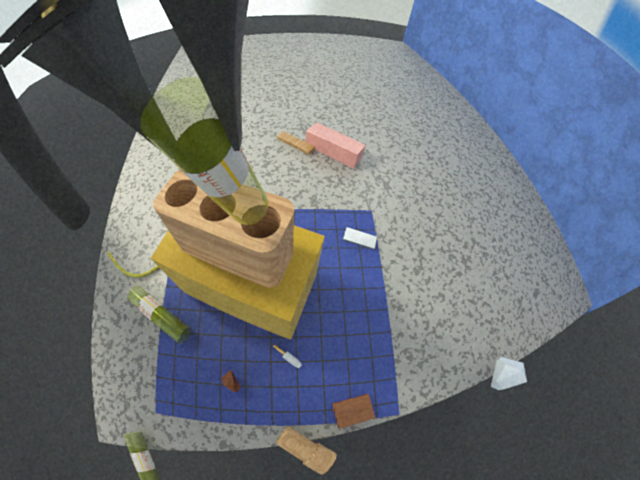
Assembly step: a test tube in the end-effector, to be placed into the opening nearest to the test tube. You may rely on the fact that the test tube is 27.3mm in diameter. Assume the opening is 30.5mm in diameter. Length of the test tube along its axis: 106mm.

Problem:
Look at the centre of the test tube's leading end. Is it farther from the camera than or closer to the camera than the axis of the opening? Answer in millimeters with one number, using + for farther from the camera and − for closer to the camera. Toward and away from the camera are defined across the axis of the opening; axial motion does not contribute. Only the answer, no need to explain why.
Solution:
-1.3
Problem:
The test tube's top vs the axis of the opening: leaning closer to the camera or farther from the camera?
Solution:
Closer
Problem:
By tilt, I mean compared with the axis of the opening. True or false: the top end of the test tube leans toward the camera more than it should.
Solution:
True
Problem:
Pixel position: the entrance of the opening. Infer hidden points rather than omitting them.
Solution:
(260, 220)
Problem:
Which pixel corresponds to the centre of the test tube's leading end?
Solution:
(249, 205)
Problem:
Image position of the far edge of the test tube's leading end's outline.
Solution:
(245, 189)
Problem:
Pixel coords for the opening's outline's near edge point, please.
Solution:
(264, 238)
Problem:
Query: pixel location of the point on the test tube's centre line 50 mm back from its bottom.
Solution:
(224, 174)
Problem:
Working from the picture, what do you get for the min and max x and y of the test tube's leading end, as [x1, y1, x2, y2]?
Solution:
[232, 189, 266, 223]
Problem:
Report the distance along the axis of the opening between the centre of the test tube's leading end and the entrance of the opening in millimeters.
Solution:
22.6 mm
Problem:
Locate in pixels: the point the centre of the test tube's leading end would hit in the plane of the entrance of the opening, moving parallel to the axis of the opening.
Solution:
(252, 223)
